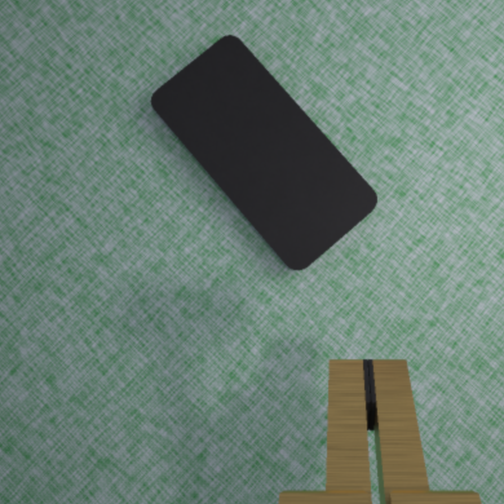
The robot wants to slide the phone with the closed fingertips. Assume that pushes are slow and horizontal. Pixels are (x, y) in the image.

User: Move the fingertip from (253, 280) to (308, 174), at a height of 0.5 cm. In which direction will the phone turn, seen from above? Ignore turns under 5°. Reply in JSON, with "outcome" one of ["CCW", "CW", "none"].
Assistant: {"outcome": "CCW"}
